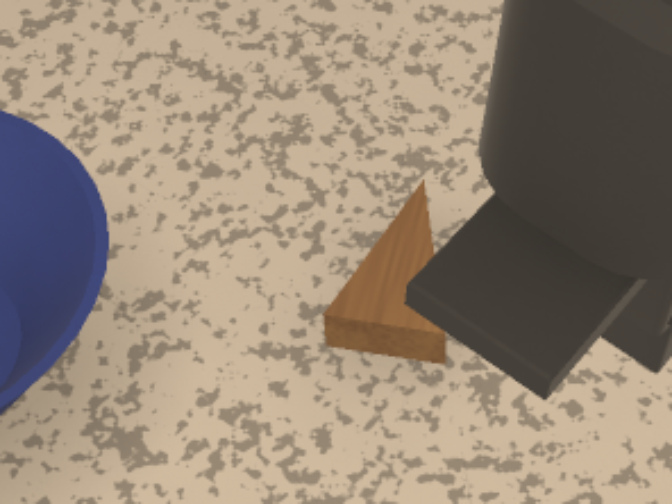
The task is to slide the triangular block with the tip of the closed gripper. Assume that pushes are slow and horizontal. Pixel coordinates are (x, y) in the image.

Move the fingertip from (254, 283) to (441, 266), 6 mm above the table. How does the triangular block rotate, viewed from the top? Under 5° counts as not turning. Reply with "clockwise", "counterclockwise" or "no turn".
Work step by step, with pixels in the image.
In the image, it goes mostly right.
The center of mass is at (398, 289).
The push's line passes above the center of mass.
Pushing right, above the center of mass, turns it clockwise.
Answer: clockwise
